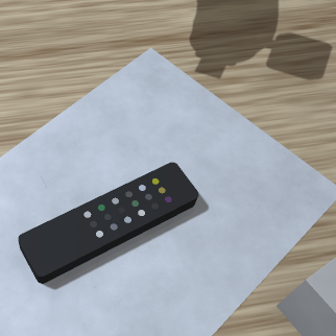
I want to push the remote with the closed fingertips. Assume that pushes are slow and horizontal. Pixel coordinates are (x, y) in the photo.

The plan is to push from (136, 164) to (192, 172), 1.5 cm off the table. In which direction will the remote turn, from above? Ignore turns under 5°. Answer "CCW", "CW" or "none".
CW
